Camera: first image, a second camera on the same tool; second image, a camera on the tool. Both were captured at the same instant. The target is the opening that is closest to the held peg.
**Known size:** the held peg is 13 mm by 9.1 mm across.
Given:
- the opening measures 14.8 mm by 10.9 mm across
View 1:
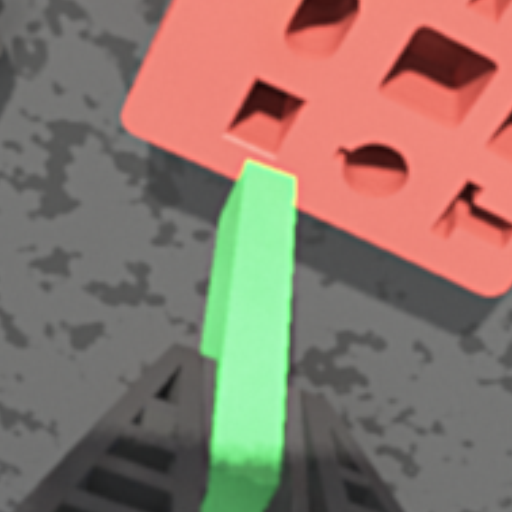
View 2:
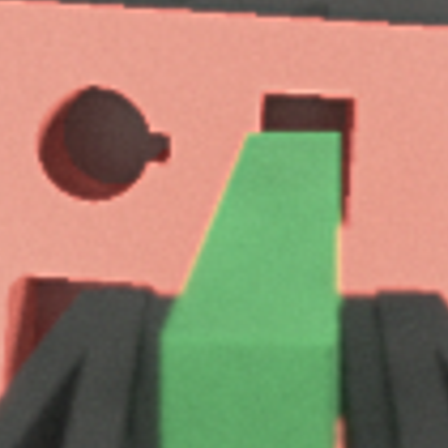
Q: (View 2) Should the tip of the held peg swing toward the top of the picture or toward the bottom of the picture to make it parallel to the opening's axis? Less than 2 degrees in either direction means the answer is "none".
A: Down
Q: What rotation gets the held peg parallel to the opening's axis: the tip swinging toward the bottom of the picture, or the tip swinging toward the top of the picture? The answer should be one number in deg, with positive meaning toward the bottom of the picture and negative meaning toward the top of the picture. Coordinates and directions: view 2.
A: 5
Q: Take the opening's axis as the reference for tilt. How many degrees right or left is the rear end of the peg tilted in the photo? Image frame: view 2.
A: 2° left.
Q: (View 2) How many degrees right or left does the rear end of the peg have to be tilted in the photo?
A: 2° right.
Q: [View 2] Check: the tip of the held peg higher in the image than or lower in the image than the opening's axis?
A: Lower
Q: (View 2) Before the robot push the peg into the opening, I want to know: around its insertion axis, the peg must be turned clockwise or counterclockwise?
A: Clockwise
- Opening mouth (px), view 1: (265, 118)
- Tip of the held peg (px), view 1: (257, 197)
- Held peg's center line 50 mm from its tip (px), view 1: (239, 378)
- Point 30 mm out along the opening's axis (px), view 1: (245, 205)
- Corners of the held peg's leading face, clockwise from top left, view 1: (247, 159), (295, 177), (267, 234), (220, 217)
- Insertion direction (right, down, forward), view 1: [0.11, -0.73, 0.68]
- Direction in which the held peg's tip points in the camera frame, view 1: [0.04, -0.68, 0.73]
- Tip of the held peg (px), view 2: (293, 196)
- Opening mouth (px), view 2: (304, 157)
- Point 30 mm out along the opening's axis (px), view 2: (309, 178)
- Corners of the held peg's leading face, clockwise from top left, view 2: (247, 131), (339, 131), (339, 261), (247, 260)
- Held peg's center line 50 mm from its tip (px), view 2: (271, 329)
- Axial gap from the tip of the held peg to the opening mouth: 29 mm
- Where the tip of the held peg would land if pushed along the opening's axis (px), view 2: (291, 173)
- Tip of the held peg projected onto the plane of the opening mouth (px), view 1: (276, 114)
